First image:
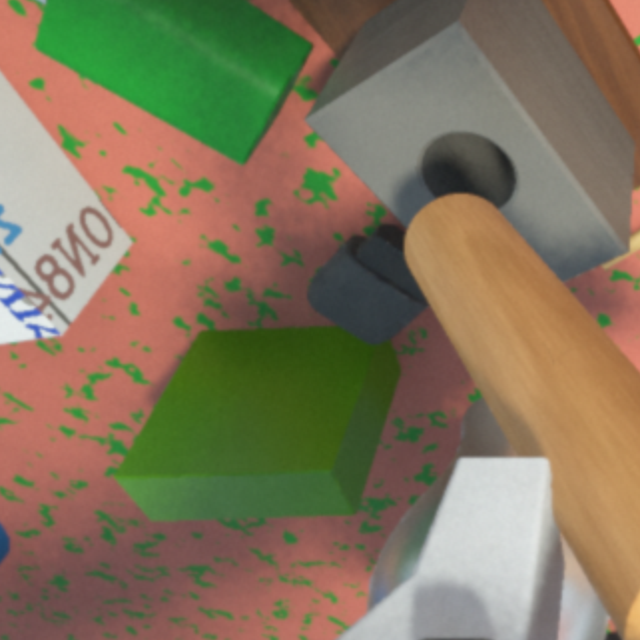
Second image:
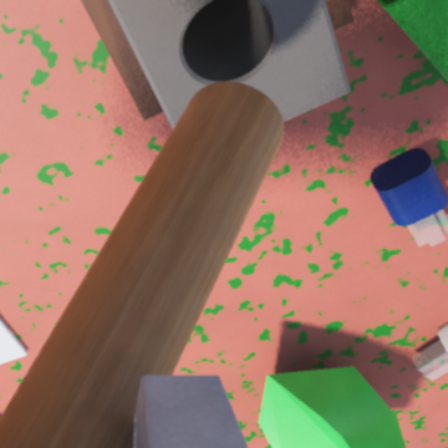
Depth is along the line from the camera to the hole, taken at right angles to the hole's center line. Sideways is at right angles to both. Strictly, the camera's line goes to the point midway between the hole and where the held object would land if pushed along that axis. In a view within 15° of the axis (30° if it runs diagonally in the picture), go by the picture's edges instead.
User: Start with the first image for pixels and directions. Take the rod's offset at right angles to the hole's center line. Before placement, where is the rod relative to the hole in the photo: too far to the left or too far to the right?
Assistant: It's too far to the right.

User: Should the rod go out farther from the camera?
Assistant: Yes

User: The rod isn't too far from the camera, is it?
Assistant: No, it isn't.

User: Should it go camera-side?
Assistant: No.

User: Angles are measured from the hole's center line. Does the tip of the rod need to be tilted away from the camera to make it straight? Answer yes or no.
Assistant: no

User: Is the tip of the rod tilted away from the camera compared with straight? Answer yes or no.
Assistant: yes

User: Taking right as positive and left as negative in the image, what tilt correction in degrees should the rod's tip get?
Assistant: 21°

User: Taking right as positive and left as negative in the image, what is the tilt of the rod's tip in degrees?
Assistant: -21°

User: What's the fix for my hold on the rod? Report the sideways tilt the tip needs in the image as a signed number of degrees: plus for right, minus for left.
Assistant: 21°
